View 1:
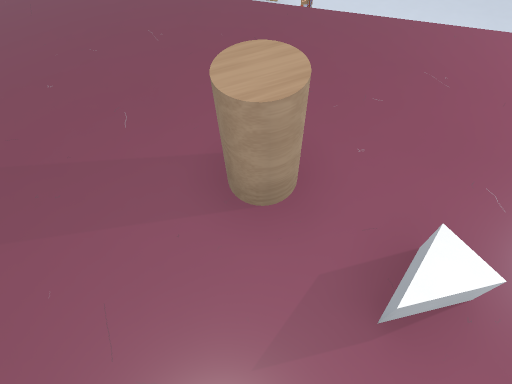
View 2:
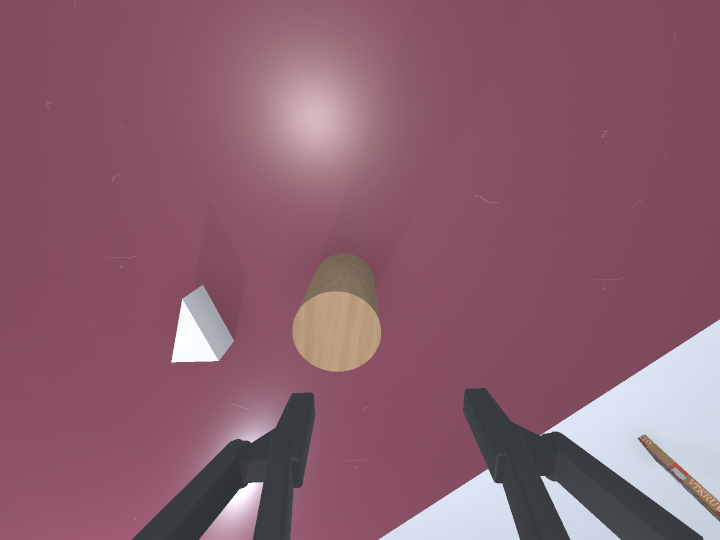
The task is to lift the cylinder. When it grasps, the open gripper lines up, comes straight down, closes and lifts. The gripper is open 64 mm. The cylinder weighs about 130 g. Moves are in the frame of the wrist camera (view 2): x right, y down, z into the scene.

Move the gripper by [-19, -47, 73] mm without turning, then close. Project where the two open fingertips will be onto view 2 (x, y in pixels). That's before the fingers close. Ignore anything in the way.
[302, 287] and [398, 284]

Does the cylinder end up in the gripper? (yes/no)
no

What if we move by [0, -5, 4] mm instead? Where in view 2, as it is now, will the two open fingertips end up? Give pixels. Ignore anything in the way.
[316, 388] and [460, 384]

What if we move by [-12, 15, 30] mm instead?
[300, 408] and [422, 405]

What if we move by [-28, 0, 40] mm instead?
[275, 373] and [389, 370]

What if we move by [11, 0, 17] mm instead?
[343, 389] and [475, 386]
